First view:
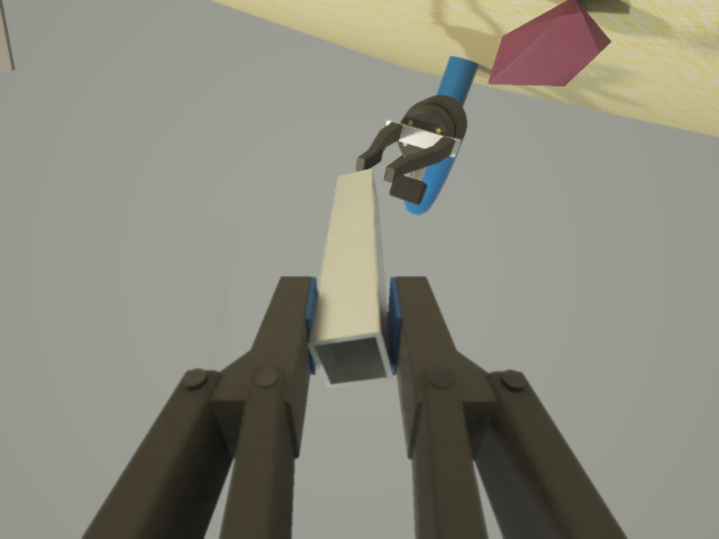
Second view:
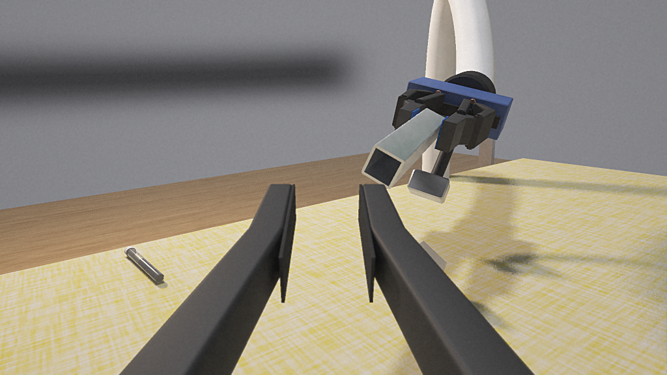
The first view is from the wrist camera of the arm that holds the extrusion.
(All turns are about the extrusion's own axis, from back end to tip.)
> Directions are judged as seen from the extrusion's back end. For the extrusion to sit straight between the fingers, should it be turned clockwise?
yes
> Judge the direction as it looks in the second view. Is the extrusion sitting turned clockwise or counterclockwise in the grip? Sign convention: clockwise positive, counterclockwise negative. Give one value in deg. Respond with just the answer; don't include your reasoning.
14
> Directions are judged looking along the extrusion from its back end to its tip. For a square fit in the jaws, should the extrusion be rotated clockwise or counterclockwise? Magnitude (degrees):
clockwise, 14°
